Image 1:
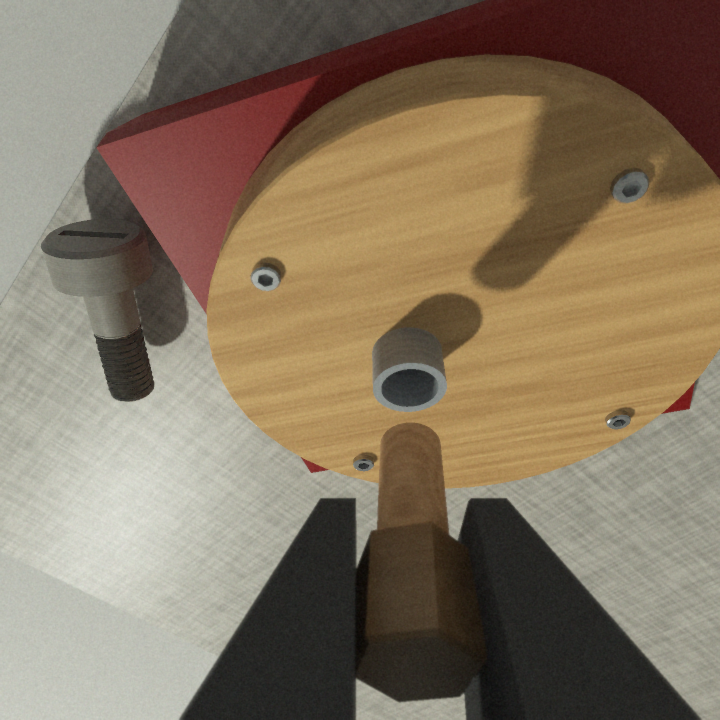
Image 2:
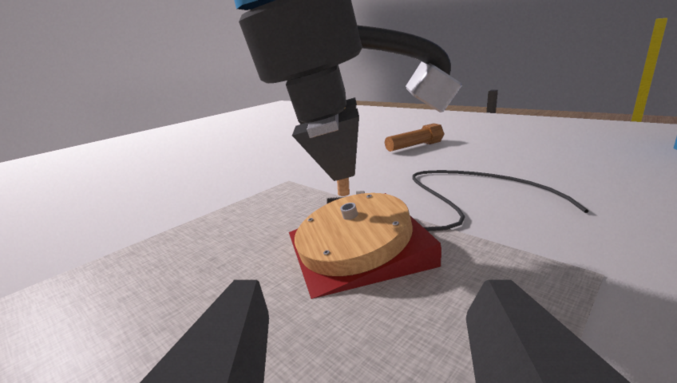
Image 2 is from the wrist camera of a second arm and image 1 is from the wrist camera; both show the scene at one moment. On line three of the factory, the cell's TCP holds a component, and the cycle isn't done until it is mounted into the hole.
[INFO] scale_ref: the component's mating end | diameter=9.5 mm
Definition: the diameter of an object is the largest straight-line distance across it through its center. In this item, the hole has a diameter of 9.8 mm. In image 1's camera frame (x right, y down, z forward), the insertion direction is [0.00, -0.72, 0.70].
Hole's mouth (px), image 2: (347,206)
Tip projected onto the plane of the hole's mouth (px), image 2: (347,206)
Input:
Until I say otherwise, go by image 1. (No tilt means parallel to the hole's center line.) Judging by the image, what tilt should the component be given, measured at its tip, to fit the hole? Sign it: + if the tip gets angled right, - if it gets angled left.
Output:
-2°
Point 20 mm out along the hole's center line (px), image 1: (418,491)
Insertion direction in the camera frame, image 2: [0.27, 0.86, 0.43]
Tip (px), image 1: (410,445)
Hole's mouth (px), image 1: (409,388)
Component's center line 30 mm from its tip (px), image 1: (415,626)
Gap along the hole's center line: 11.8 mm
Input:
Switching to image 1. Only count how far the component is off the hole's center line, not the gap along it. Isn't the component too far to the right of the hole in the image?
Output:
No
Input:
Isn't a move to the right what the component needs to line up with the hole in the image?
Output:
Yes
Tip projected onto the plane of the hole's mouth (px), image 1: (406,389)
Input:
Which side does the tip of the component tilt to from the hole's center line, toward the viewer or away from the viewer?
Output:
Away
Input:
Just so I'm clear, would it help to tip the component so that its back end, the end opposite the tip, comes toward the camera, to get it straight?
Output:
No
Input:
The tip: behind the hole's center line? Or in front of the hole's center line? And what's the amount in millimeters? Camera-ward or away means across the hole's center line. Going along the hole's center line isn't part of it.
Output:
Behind, 0.1 mm
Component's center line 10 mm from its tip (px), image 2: (343,182)
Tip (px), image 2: (343,193)
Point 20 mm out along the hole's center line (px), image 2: (341,185)
